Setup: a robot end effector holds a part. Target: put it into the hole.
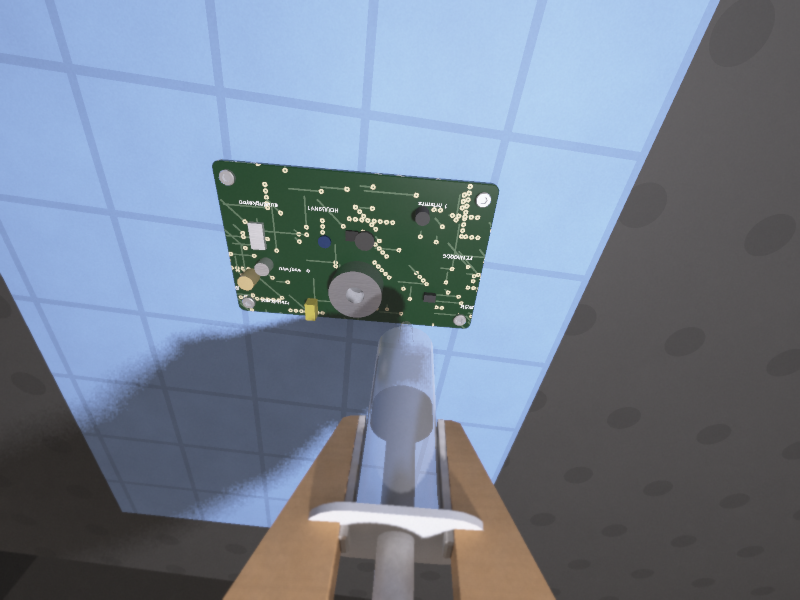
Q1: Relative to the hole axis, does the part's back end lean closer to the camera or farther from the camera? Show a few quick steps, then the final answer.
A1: If it were straight, the part would be seen about 36° from end-on
It's seen about 38° from end-on
Its back end leans 38 - 36 = 2° farther from the camera, so its tip points closer to the camera
=> farther
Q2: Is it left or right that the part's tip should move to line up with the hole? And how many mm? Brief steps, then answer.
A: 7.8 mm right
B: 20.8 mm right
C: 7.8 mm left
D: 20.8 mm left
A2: Tip at [406, 325], hole at [355, 295]
Gap along the axis ≈ 19.8 mm
Pushed straight in, it lands at [407, 296]
Its miss has a component of 52.1 px right
Scale that way ≈ 2.51 px/mm
Offset = 52.1 / 2.51 = 20.8 mm
=> D
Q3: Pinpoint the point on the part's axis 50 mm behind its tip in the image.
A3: [399, 459]
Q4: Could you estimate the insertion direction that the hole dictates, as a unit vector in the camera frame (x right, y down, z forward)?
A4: [0.03, -0.51, 0.86]
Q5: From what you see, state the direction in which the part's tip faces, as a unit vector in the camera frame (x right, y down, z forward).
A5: [0.04, -0.55, 0.83]
